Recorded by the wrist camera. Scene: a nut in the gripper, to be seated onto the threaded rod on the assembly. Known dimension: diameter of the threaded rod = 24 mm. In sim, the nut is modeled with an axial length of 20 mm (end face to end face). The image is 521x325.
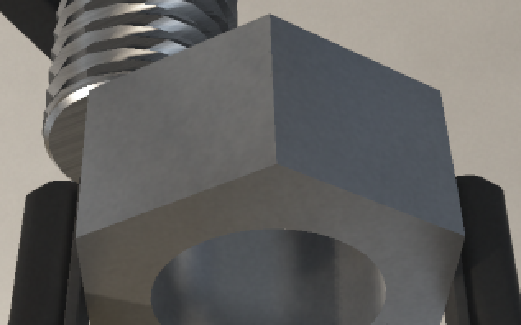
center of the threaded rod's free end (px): (140, 148)
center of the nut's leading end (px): (263, 155)
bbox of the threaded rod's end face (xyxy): [48, 87, 229, 202]
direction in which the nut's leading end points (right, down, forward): [-0.04, -0.79, 0.61]
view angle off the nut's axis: 49°
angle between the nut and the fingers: 3°
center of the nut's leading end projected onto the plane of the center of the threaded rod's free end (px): (262, 131)
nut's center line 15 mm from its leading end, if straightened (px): (265, 260)

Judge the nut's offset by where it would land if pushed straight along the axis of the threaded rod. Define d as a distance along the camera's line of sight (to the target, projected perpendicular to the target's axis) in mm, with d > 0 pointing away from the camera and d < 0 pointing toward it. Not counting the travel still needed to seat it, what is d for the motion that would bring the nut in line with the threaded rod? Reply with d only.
3.8

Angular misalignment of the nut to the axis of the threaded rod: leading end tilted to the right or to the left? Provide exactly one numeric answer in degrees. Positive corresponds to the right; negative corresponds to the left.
-1

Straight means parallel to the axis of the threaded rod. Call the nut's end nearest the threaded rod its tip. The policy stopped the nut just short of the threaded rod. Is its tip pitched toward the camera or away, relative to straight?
Its tip is pitched away from the camera.

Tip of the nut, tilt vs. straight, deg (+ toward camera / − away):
-2°
